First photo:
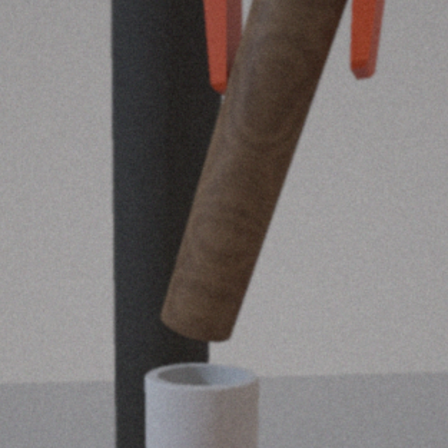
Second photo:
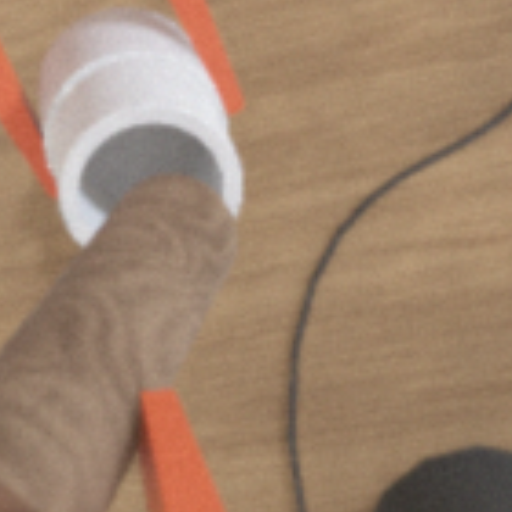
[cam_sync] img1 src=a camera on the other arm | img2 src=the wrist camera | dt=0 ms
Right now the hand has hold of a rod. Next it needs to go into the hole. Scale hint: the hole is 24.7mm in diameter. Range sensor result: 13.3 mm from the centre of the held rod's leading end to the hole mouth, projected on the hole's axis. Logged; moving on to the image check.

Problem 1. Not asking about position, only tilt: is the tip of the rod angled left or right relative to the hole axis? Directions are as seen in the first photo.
left
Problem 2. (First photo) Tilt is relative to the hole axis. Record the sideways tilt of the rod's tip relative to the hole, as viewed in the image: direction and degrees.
Left, 17°
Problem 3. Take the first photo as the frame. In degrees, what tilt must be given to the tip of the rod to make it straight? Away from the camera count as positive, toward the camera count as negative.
-14°
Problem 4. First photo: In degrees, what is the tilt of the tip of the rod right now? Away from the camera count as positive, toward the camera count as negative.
+14°
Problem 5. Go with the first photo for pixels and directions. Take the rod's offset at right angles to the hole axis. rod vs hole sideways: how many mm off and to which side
1.6 mm, left
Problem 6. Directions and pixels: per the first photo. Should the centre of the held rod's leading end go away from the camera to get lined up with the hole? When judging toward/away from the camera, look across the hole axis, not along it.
no
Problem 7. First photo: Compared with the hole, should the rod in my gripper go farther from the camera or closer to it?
It should go closer to the camera.
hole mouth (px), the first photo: (202, 374)
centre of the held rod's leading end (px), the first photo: (196, 325)
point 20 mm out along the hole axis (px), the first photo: (202, 301)
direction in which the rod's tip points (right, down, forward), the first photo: [-0.28, 0.89, 0.36]
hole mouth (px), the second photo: (150, 191)
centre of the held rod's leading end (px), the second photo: (175, 233)
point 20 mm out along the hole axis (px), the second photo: (165, 245)
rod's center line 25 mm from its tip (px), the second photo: (135, 295)
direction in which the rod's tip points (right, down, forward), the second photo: [0.35, -0.22, 0.91]
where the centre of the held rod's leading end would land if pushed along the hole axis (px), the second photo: (164, 198)
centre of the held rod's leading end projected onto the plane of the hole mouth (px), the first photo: (196, 372)
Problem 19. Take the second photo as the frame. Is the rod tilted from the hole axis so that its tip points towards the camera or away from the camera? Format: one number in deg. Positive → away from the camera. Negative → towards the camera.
11
